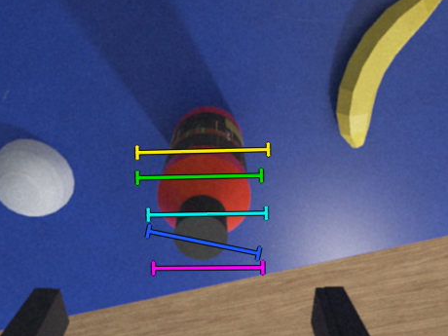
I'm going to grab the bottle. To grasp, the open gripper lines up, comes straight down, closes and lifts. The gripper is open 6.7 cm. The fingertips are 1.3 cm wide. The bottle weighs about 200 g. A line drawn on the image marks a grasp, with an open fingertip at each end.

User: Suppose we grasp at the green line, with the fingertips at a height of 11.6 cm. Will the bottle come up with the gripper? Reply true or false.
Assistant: false
